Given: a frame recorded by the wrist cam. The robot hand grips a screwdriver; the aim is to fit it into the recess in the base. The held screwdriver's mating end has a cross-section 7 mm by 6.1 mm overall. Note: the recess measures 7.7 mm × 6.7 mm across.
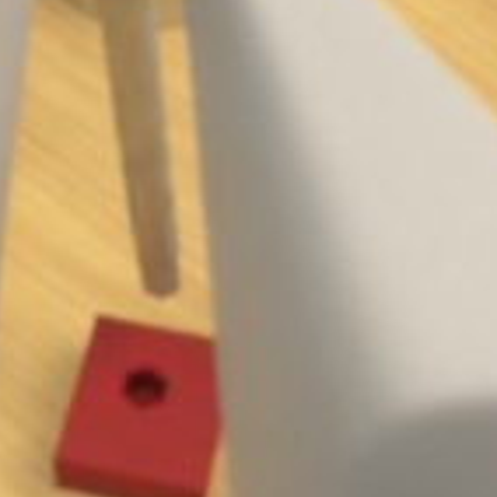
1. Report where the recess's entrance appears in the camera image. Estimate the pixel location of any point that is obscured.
[144, 386]
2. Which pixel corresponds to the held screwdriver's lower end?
[161, 283]
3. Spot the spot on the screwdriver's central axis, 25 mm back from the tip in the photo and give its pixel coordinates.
[150, 199]
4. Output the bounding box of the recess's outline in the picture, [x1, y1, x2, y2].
[122, 367, 165, 405]
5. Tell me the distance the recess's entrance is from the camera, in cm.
22.0 cm
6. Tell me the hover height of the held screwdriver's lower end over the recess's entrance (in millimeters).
15
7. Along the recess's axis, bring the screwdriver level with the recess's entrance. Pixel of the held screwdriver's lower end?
[158, 325]
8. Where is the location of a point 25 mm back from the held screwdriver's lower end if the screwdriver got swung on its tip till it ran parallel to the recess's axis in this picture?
[168, 198]
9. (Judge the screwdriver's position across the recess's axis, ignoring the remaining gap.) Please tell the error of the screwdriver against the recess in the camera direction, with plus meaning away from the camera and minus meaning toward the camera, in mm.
+12 mm
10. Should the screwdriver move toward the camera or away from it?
toward
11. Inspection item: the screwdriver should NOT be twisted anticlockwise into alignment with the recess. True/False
True
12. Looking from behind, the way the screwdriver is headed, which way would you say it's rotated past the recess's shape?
Counterclockwise.
